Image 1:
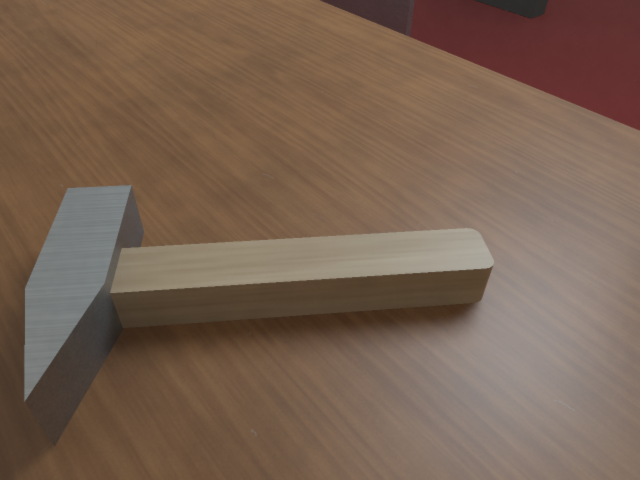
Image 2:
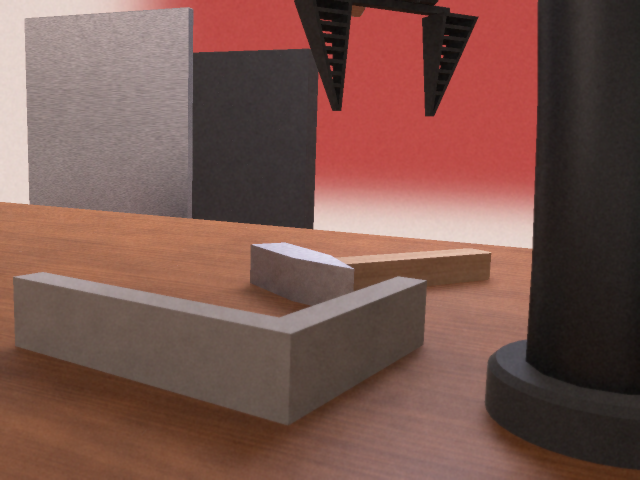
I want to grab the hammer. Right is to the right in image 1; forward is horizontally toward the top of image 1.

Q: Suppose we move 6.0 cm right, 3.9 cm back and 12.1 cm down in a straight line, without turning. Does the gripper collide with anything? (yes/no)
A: yes
